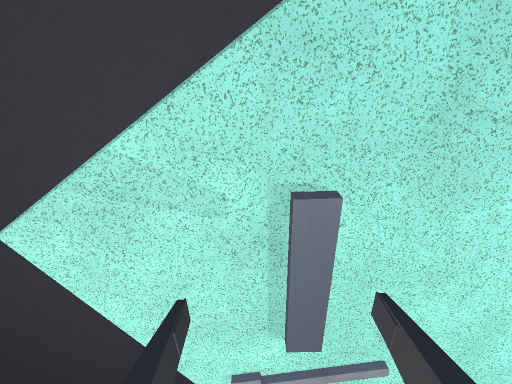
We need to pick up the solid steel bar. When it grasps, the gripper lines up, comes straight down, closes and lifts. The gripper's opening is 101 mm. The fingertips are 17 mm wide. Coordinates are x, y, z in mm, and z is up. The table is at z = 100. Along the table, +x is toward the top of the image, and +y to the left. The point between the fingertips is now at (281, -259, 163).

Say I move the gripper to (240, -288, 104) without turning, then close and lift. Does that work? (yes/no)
yes

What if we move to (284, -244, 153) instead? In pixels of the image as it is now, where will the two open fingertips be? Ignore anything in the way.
(166, 290) and (340, 285)

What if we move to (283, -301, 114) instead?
(262, 249) and (398, 244)

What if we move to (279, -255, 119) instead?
(198, 259) and (338, 254)

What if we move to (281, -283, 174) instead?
(229, 327) and (428, 320)

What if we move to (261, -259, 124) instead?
(205, 283) and (342, 278)

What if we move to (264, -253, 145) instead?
(190, 304) and (346, 299)

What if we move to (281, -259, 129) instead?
(201, 265) and (349, 260)
